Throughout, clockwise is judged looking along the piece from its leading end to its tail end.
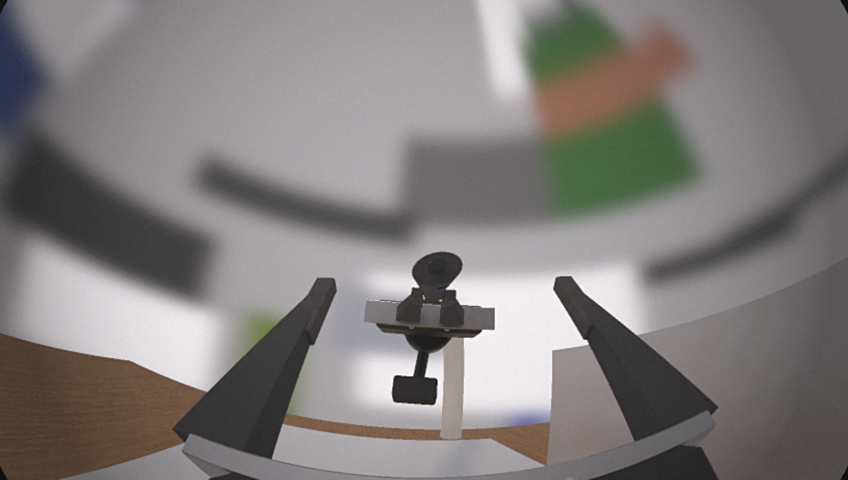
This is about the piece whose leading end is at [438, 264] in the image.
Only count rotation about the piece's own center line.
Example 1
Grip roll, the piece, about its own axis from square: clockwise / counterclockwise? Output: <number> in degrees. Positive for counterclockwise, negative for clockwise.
+20
